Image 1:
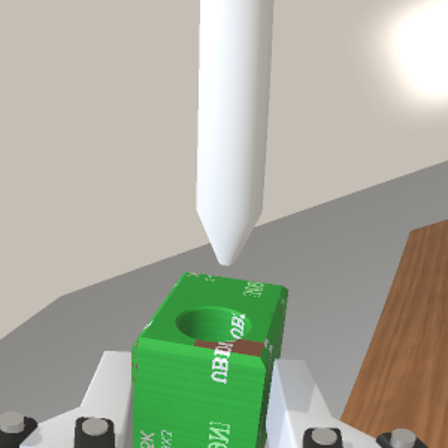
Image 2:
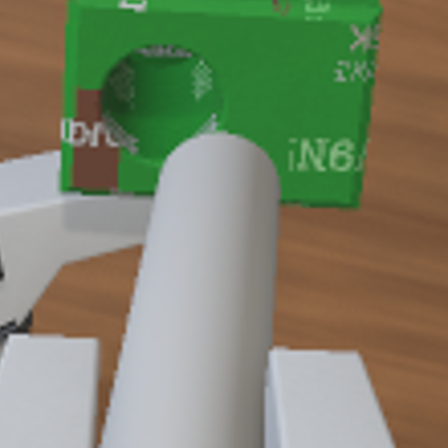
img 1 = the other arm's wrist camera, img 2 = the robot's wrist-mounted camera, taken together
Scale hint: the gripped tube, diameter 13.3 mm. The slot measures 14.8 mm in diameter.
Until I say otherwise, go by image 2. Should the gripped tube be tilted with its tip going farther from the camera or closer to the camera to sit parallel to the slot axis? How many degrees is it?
closer, 0.8 deg
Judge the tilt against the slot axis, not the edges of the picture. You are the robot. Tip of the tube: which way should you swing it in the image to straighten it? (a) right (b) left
b
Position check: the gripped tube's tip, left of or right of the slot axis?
right
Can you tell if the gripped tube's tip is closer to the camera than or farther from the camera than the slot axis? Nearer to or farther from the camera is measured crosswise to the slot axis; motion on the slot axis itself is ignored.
farther
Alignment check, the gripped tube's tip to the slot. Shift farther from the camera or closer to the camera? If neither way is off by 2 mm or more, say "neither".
neither
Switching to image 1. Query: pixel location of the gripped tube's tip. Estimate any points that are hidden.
[226, 261]
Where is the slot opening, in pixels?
[213, 323]
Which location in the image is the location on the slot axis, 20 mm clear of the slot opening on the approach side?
[219, 231]
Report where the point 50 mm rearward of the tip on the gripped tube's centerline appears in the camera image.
[236, 17]
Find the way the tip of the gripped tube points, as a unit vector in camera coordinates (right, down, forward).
[0.00, 0.87, 0.49]
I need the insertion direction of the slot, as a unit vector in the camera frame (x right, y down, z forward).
[-0.03, 0.91, 0.41]
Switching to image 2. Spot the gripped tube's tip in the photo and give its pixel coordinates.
[224, 148]
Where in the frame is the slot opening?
[162, 106]
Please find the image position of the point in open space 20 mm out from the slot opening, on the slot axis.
[162, 171]
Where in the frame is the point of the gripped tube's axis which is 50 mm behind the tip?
[196, 359]
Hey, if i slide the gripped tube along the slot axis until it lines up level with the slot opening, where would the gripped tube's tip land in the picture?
[221, 113]
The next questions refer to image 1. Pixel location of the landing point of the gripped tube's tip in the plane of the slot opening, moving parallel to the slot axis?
[223, 308]
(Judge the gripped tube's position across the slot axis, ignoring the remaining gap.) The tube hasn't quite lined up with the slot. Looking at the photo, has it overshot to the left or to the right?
It has overshot to the right.
